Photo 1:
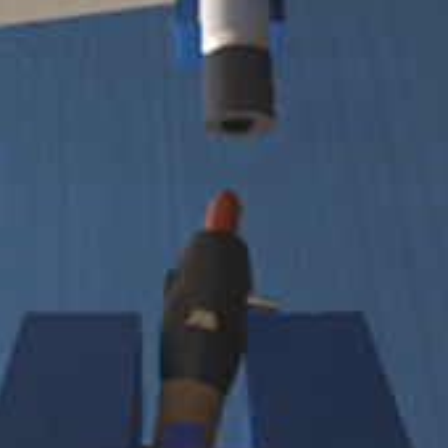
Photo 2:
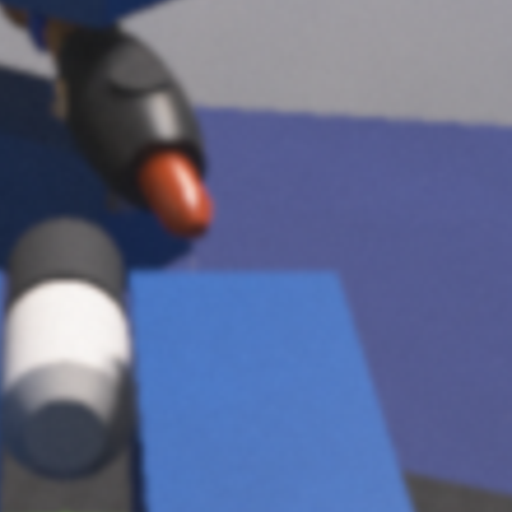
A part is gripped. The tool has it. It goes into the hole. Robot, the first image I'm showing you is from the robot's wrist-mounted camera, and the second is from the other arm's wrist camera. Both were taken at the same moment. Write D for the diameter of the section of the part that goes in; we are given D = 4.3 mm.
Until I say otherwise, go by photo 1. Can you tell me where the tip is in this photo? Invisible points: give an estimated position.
(228, 192)
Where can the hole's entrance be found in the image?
(239, 125)
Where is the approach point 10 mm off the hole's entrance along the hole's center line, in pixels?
(242, 202)
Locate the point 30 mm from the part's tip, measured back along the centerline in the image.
(190, 406)
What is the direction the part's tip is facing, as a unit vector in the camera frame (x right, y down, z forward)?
[0.20, -0.75, 0.64]
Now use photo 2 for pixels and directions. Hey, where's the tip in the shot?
(197, 230)
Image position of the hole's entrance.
(65, 273)
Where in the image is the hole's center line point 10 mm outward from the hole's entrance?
(65, 219)
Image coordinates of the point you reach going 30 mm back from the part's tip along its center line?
(90, 50)
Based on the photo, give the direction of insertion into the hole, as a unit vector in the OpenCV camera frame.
[0.00, 0.23, -0.97]
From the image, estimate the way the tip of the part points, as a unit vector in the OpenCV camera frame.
[0.27, 0.39, -0.88]
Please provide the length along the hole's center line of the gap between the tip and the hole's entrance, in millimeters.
5.2 mm
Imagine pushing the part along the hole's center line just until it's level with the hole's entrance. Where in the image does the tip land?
(202, 258)
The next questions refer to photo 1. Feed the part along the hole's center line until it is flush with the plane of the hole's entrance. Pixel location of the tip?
(227, 155)
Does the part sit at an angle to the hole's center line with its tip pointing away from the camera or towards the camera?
away
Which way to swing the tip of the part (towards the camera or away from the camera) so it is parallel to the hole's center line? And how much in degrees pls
towards, 16.5°
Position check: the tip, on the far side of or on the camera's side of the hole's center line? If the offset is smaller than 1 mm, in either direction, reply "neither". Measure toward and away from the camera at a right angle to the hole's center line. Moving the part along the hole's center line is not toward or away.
far side
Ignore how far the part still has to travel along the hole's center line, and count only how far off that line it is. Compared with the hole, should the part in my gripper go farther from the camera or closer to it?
It should go closer to the camera.
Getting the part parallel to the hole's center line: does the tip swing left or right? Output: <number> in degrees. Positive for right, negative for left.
-9.7
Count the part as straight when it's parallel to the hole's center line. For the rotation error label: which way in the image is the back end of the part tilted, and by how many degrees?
Left, 9.7°
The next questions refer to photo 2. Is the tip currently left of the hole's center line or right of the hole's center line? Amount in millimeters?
right, 10.6 mm
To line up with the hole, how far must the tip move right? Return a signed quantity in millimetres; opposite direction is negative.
-10.6
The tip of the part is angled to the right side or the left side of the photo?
It is angled to the right side.
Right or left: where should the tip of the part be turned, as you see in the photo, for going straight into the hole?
left
